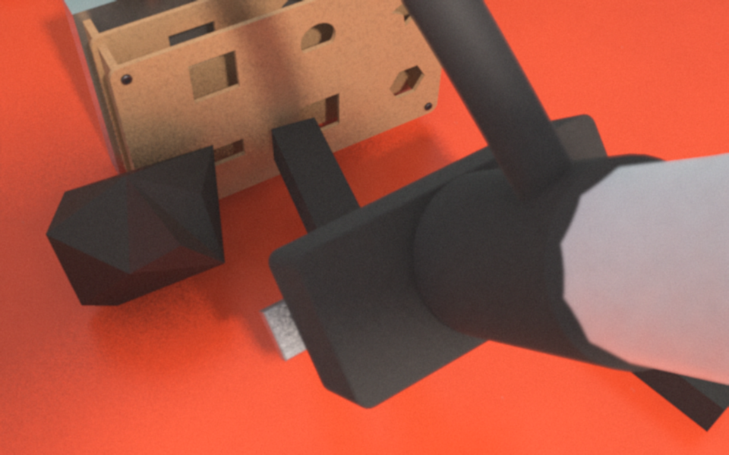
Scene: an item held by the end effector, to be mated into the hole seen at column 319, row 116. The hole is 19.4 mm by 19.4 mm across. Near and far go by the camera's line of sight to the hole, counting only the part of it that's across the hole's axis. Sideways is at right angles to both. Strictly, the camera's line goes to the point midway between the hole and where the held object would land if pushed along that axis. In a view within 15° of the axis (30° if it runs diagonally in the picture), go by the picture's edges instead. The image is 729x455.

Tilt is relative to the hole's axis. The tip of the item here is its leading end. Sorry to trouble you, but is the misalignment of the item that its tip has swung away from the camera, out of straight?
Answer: Yes
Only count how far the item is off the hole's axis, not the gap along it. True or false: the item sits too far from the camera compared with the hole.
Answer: False
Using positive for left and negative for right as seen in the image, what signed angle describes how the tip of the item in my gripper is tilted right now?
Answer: -7.3°
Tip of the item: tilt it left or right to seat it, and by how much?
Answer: Left by 7.3°
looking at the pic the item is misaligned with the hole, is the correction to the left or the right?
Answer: to the right
